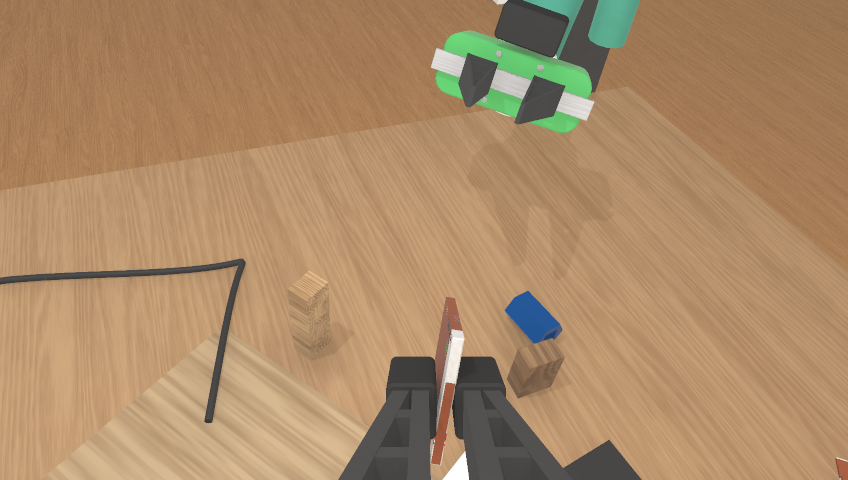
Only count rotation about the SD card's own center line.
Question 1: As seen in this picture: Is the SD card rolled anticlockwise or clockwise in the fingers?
clockwise

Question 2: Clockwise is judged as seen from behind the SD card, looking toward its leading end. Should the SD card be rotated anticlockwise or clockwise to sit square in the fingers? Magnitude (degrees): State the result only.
10 degrees anticlockwise

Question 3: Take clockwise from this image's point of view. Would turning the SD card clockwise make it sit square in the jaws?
no

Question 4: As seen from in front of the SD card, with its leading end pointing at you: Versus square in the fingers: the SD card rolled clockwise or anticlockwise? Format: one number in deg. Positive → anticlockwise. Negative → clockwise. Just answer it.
+10
